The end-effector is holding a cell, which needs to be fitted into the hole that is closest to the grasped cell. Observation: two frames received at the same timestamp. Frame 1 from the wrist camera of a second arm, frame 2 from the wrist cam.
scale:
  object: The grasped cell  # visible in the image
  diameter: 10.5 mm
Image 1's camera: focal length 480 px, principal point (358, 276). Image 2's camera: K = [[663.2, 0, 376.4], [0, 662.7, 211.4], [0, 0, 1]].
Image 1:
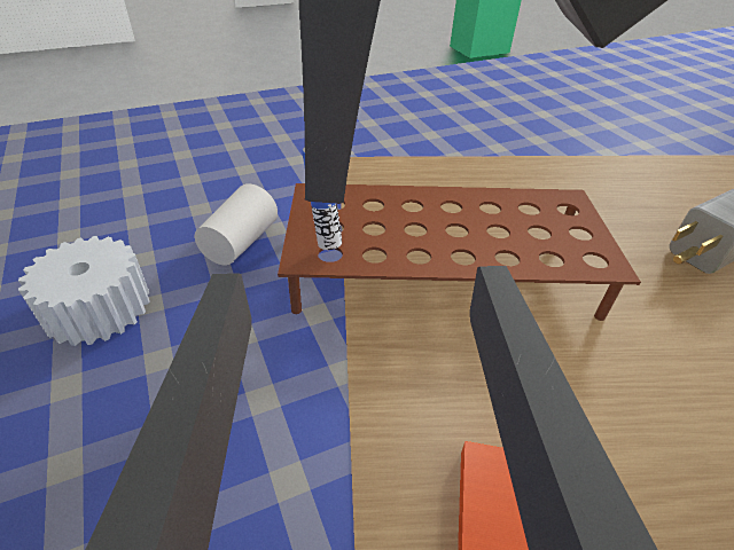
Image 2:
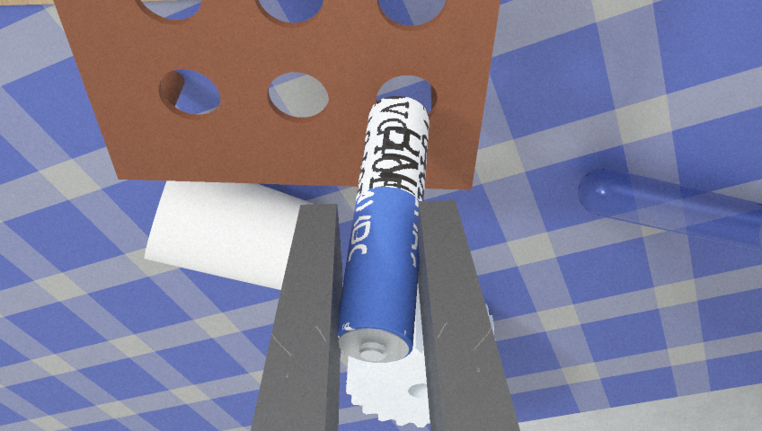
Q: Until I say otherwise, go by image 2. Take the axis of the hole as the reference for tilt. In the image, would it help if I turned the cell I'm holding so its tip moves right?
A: No
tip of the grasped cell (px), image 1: (330, 243)
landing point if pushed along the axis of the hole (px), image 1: (330, 251)
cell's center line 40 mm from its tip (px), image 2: (376, 320)
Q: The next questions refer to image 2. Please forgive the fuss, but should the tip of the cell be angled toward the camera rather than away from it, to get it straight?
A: No
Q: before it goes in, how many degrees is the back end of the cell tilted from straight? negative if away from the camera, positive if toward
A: -6°
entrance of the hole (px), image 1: (330, 253)
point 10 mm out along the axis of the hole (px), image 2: (406, 136)
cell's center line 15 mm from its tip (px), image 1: (325, 214)
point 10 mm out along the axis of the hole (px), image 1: (329, 235)
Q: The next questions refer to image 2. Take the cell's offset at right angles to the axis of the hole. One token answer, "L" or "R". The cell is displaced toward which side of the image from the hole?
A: L
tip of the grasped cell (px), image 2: (399, 117)
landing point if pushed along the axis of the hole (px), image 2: (399, 101)
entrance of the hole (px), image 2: (406, 101)
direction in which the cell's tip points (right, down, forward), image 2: [0.10, -0.78, 0.62]
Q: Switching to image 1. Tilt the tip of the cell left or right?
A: Left
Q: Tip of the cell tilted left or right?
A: Right
